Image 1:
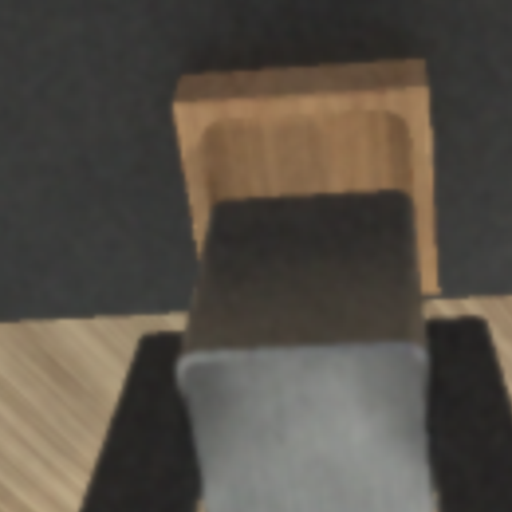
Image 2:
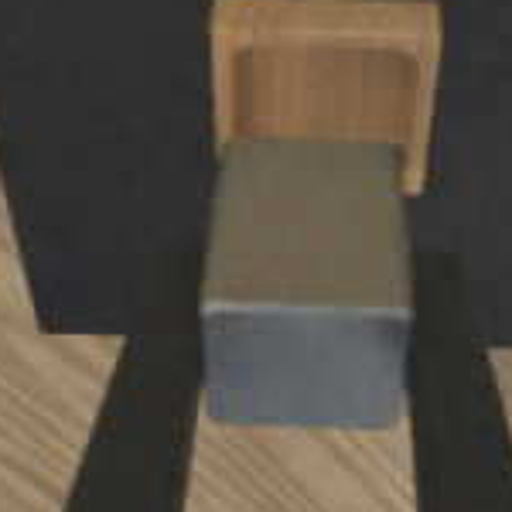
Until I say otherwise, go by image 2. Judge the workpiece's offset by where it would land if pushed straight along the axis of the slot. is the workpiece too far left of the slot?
yes
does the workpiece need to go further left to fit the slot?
no
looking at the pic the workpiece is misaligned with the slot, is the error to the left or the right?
to the left
